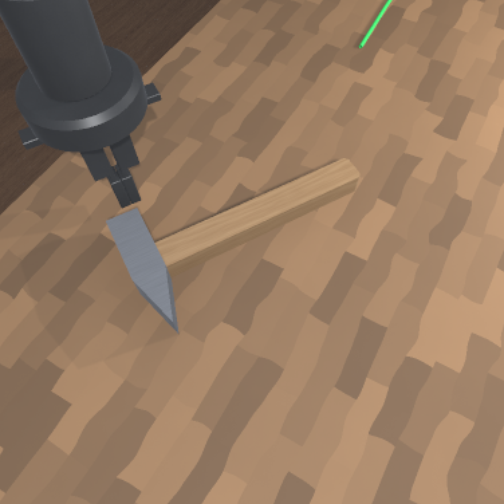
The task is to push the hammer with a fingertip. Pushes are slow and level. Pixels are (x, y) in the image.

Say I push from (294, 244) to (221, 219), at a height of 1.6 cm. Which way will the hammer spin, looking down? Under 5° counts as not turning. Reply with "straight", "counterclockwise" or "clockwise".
counterclockwise
